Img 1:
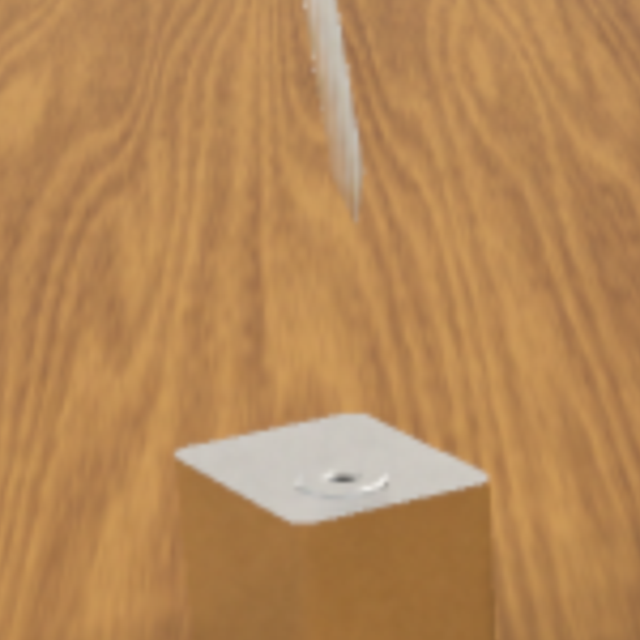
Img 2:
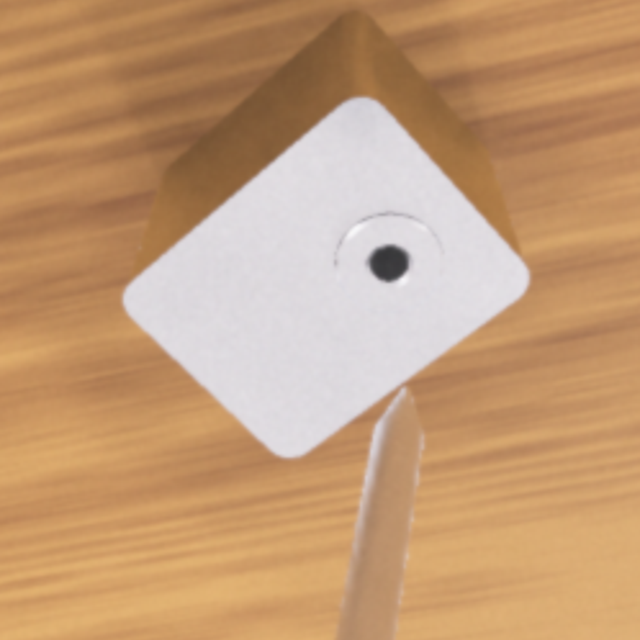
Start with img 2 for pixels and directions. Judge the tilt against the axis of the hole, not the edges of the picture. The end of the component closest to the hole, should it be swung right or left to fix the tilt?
It should be swung left.
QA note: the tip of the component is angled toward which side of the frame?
Right
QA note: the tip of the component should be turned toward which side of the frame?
Left
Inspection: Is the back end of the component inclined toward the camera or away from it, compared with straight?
The back end is inclined 7° away from the camera.
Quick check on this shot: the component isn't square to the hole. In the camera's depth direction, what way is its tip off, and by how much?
Toward the camera, 7°
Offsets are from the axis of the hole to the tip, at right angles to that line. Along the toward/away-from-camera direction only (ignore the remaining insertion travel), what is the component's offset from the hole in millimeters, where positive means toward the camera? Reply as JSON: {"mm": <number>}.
{"mm": 4}
